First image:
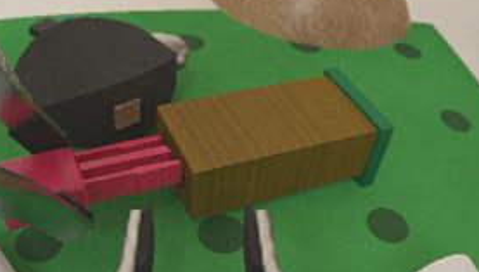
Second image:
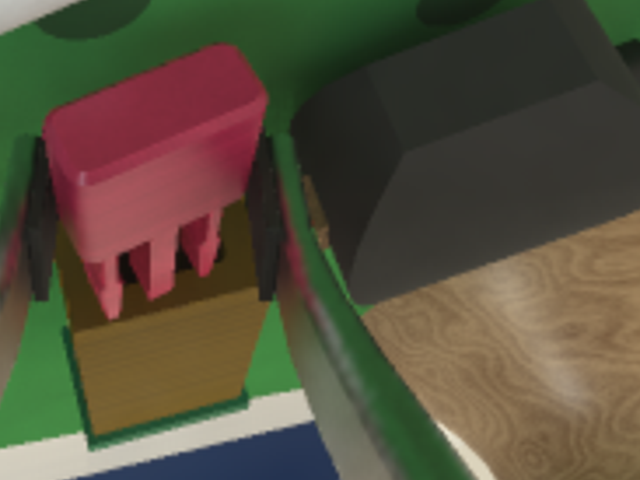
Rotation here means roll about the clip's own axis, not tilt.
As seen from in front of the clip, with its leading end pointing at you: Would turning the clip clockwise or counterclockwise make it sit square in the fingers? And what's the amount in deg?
counterclockwise, 26 degrees
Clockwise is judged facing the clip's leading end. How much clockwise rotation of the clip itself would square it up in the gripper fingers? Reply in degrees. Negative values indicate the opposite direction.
-26
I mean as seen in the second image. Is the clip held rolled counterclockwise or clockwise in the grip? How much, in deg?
counterclockwise, 26 degrees
